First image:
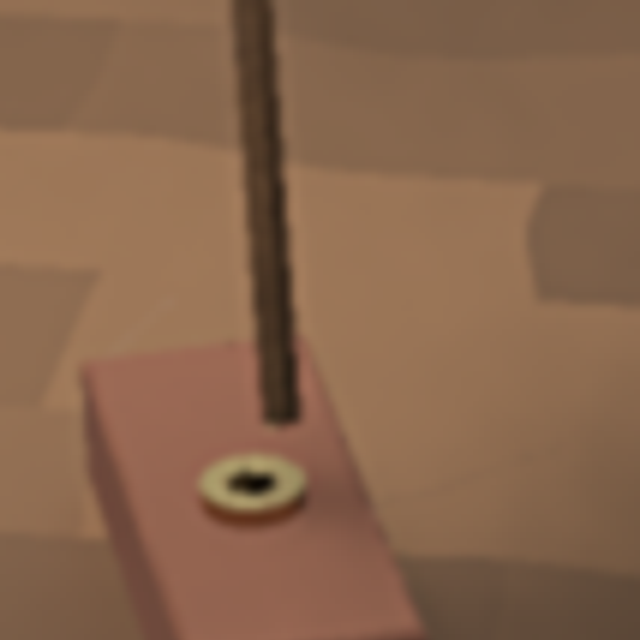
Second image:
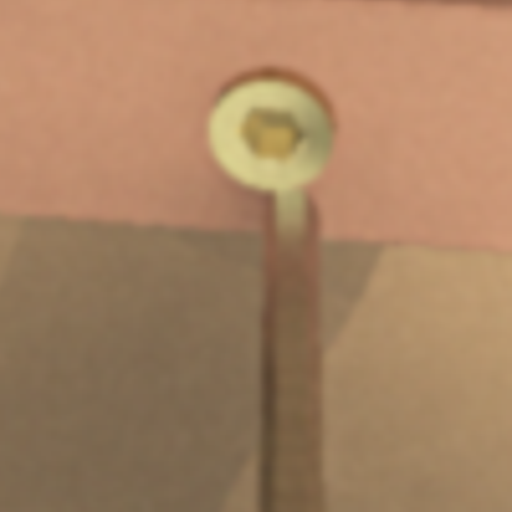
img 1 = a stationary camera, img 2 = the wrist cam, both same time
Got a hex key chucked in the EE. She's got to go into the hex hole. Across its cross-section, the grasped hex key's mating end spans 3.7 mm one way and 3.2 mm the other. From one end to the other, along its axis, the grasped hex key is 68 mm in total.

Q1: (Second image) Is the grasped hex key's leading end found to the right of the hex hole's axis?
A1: yes
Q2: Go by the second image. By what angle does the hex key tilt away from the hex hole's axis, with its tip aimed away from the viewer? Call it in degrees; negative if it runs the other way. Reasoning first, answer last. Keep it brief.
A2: Tip at [291, 207]
30 mm back along its center line: [291, 493]
If it were straight, that would be at [217, 493]
The difference has a component of 16.6 px toward the viewer
At about 14.19 px/mm, that's 16.6 / 14.19 = 1.2 mm
Its tail end leans asin(1.2 / 30) = 2° that way, so its tip points away from the viewer
So: +2
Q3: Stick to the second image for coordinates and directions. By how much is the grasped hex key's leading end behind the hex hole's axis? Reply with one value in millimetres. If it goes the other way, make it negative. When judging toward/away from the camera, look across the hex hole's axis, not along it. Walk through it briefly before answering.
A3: The second image: tip at [291, 207], hex hole at [271, 136]
The first image: tip at [281, 421], hex hole at [252, 481]
Let g be the gap along the axis, d the offset away from the second image's camera, and s the offset to the right in the second image
s ≈ 2.6 mm
In the second image it looks 4.2 mm out along the axis: 0.53 g + 0.85 d - 0.01 s = 4.2
In the first image it looks 4.8 mm out along the axis: 0.87 g - 0.03 d + 0.5 s = 4.8
Solving: g = 4.1 mm, d = 2.4 mm
So: +2.4
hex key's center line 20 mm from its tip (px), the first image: [264, 191]
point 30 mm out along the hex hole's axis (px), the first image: [239, 155]
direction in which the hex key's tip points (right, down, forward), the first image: [0.09, 0.89, 0.44]
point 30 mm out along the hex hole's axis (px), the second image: [194, 402]
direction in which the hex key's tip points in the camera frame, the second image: [0.00, -0.37, 0.93]
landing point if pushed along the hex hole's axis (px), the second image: [299, 175]
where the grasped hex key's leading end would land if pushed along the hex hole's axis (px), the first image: [283, 465]
